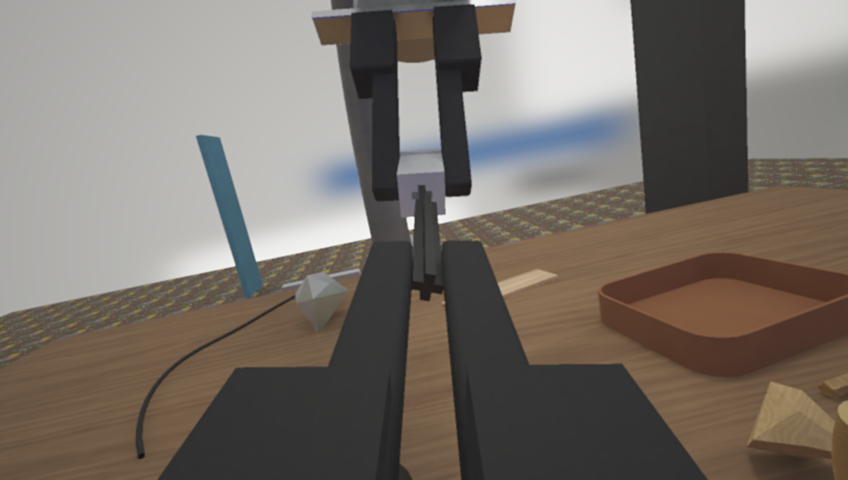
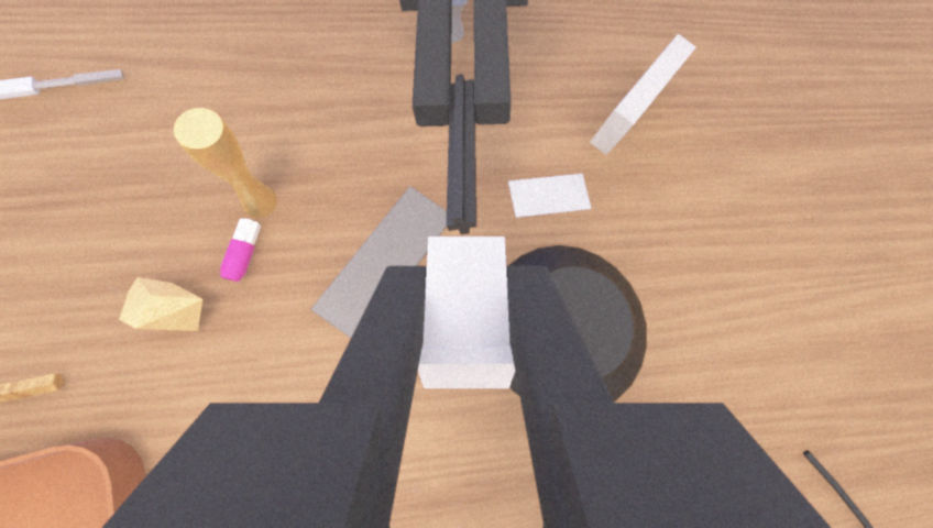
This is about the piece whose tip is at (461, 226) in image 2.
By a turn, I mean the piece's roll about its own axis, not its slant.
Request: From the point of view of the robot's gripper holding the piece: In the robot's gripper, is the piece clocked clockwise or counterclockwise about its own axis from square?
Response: Clockwise
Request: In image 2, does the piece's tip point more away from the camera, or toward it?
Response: Toward
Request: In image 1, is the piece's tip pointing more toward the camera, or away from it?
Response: Away
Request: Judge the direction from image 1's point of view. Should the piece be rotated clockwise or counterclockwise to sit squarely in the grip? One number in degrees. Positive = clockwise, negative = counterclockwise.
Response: -12
